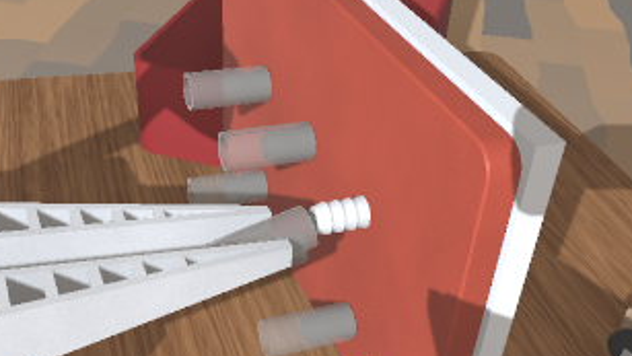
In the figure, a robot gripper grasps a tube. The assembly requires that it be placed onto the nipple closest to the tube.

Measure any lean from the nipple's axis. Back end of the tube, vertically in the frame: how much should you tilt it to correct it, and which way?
12°, up
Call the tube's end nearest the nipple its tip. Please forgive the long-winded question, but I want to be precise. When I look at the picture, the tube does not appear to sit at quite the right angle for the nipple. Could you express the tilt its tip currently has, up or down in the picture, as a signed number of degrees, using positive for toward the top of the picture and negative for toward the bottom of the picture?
+12°
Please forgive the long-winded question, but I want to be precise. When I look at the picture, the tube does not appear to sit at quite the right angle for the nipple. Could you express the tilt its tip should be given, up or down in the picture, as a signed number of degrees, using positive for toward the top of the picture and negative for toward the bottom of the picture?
-12°
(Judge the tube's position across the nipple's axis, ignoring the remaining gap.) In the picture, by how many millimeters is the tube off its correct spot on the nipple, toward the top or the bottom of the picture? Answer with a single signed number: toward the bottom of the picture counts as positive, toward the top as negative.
+1 mm
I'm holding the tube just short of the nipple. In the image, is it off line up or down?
down
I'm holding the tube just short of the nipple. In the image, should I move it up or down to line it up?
up
